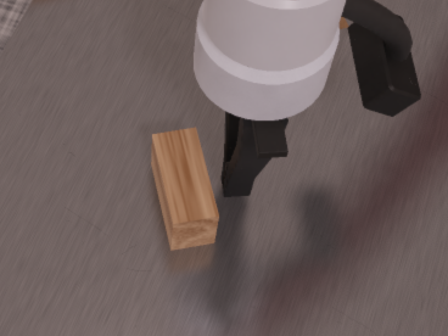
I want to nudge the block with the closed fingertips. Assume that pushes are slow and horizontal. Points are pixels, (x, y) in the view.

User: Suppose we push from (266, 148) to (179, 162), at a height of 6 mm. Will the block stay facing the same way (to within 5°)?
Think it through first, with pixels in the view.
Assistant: In the view, it goes mostly left.
The center of mass is at (183, 188). Projected to the push's height, it's at (182, 198).
The push's line passes above the center of mass.
Pushing left, above the center of mass, turns it counterclockwise.
Answer: No
